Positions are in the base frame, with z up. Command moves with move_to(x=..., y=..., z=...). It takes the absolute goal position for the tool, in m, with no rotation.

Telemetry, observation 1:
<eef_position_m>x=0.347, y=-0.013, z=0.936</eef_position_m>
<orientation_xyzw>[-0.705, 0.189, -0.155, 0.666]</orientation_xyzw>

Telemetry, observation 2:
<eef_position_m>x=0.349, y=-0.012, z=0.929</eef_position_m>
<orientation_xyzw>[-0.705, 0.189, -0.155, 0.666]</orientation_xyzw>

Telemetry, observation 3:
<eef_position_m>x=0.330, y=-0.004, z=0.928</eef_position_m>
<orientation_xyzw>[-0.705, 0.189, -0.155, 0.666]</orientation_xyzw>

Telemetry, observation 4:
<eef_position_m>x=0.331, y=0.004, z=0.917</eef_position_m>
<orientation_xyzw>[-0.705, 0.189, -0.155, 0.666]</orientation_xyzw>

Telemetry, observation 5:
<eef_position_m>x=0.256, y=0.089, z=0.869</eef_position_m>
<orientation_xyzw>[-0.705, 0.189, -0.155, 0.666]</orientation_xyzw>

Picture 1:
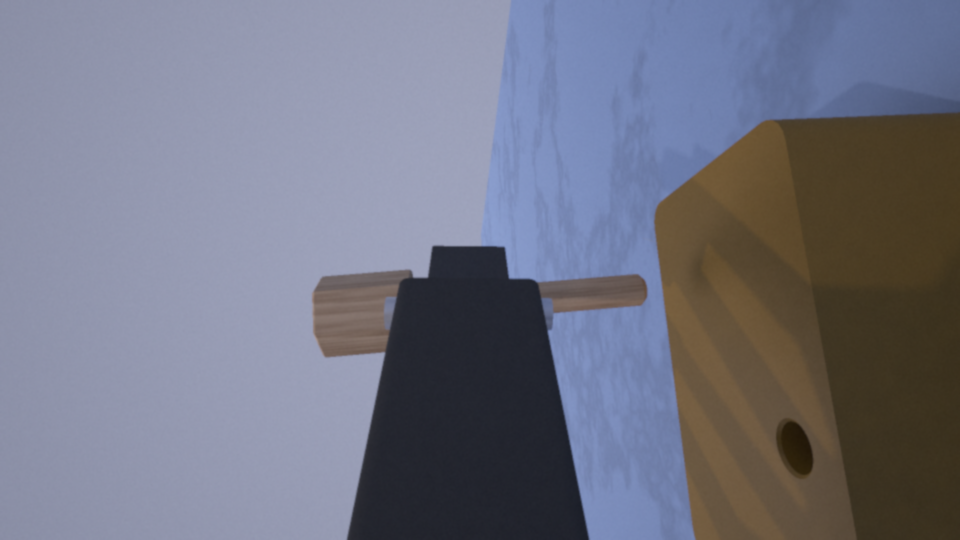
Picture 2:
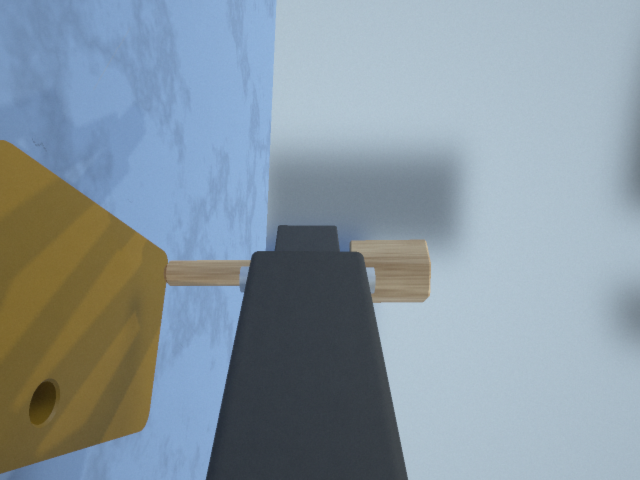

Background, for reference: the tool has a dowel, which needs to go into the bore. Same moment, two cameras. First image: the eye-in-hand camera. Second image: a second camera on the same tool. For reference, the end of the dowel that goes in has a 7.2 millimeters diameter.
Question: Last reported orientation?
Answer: [-0.705, 0.189, -0.155, 0.666]
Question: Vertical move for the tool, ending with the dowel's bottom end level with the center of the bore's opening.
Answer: move_to(x=0.256, y=0.089, z=0.860)
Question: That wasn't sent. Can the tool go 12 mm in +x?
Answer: move_to(x=0.268, y=0.089, z=0.869)
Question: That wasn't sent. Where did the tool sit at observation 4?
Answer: x=0.331, y=0.004, z=0.917
